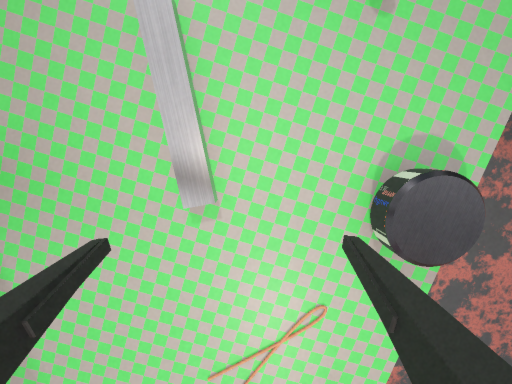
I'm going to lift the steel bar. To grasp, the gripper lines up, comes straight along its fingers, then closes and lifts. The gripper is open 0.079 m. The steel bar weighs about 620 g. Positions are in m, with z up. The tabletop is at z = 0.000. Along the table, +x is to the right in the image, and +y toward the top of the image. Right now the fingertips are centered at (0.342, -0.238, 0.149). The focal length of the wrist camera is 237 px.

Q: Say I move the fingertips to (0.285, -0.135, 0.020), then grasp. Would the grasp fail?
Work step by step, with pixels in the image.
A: Open fingertips: (122, 61) and (221, 61)
Their height above the table: 0.020 m
Way in: clear.
Between the pads: nothing. They close 0.004 m short of it.
Answer: Yes
